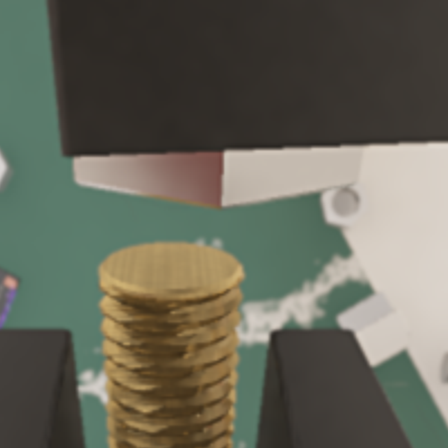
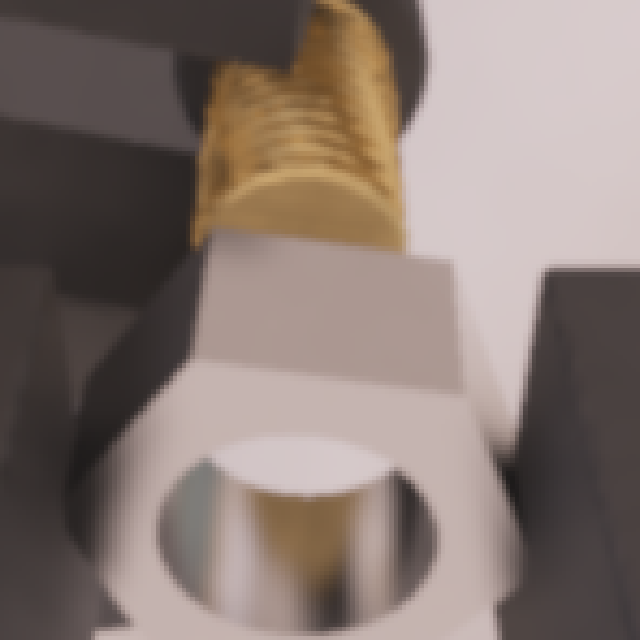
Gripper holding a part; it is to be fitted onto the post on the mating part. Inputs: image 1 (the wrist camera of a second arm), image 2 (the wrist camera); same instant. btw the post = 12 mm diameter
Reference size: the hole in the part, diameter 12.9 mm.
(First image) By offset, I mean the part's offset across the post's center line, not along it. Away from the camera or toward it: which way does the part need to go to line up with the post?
toward
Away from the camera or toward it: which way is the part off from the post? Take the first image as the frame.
away
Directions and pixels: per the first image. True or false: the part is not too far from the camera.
False
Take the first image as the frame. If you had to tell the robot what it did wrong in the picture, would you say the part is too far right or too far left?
I'd say it's too far right.
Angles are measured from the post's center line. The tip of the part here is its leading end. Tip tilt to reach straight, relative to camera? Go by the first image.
2° toward the camera.
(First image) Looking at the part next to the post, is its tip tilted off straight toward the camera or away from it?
Its tip is tilted off away from the camera.
